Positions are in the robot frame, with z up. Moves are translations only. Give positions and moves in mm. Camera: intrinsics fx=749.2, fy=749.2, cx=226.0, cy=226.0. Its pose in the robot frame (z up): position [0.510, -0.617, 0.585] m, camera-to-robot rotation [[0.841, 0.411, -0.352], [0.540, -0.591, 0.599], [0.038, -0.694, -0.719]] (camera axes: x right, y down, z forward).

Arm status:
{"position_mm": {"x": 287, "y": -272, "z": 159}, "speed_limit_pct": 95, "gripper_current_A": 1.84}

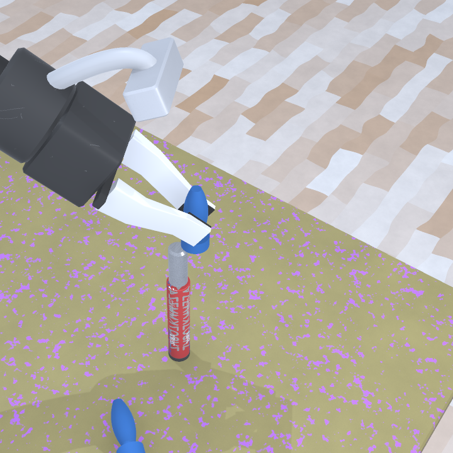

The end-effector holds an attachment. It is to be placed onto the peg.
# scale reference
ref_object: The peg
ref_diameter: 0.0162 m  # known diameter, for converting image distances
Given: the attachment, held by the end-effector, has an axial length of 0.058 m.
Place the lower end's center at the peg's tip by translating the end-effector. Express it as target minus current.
{"x": -10, "y": -10, "z": -1}

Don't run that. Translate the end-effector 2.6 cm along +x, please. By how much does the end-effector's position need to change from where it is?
{"x": 26, "y": 0, "z": 0}
